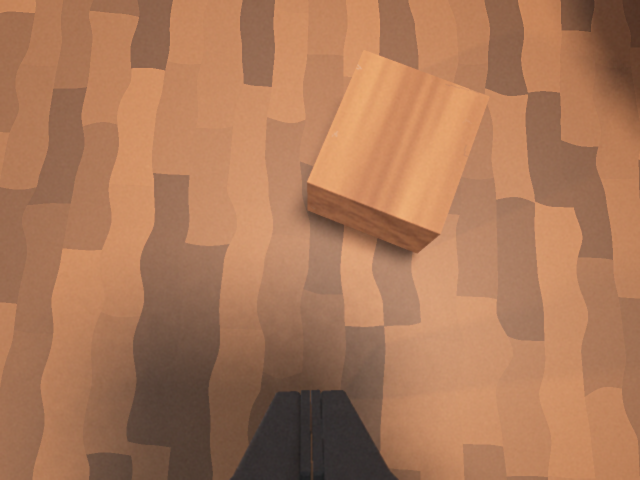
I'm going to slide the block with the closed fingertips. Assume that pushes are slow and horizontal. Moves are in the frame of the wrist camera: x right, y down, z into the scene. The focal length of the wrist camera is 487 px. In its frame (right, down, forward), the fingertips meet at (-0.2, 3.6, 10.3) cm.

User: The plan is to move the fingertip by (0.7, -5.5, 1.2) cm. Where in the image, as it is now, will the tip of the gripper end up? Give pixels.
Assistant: (342, 158)

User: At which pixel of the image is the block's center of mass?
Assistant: (392, 157)

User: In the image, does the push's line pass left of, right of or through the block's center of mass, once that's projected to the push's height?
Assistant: Left of it

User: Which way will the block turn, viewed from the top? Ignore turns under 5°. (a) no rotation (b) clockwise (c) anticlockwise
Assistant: b

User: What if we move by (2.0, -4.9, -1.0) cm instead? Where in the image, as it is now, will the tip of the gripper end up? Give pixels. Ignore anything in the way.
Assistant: (413, 171)

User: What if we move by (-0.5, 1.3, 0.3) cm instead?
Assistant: (286, 462)
